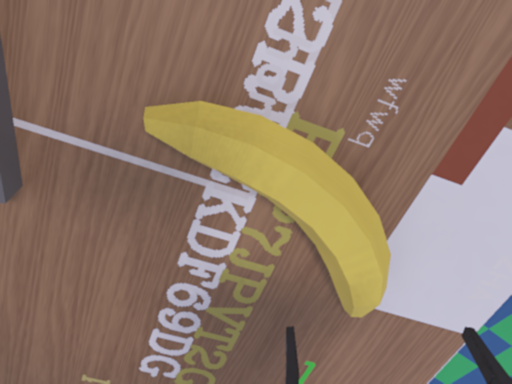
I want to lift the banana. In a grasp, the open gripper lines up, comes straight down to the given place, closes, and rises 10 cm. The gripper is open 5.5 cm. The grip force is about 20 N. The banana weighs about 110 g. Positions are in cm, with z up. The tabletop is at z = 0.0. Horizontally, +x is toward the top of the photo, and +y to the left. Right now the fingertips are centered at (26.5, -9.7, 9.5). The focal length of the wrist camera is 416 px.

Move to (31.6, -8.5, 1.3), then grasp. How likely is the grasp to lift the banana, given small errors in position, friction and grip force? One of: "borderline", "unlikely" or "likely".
unlikely

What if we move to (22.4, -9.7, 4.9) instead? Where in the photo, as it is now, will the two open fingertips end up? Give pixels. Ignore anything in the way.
(280, 312) and (397, 312)

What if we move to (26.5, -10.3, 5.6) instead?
(299, 252) and (434, 253)

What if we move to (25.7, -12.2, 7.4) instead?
(352, 301) and (497, 301)

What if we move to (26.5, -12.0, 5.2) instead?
(340, 245) and (472, 246)
